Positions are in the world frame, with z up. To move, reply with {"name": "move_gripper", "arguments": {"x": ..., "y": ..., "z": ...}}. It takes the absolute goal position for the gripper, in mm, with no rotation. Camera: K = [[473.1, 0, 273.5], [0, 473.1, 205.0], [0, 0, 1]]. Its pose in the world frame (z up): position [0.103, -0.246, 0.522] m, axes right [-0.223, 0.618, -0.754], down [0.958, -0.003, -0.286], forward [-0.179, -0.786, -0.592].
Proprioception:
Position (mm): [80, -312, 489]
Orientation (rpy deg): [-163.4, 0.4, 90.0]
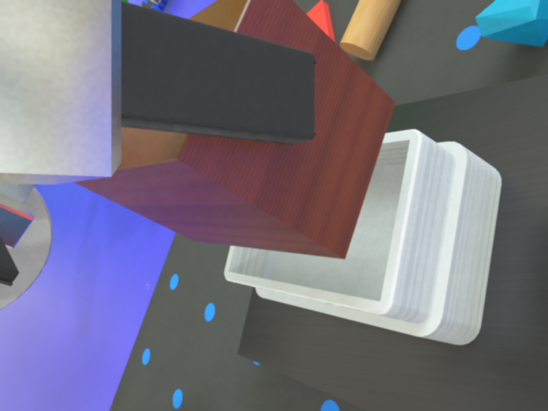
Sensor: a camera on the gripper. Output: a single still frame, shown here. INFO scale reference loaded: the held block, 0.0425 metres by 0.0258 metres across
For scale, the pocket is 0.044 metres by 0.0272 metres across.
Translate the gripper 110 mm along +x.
{"name": "move_gripper", "arguments": {"x": 190, "y": -312, "z": 489}}
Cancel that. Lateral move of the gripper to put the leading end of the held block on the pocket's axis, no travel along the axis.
{"name": "move_gripper", "arguments": {"x": 83, "y": -315, "z": 489}}
